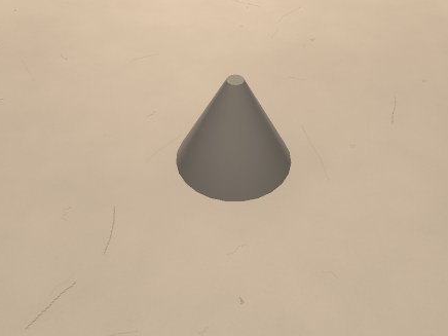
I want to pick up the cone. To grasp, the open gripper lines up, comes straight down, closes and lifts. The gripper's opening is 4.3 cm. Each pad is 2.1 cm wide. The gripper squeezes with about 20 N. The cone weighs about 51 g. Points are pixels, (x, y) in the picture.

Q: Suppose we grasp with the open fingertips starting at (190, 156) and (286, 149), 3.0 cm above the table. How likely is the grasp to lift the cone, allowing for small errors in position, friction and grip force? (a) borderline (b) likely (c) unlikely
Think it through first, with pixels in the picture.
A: Way in: clear.
Between the pads: nothing. They close 0.2 cm to the side of it.
Answer: c
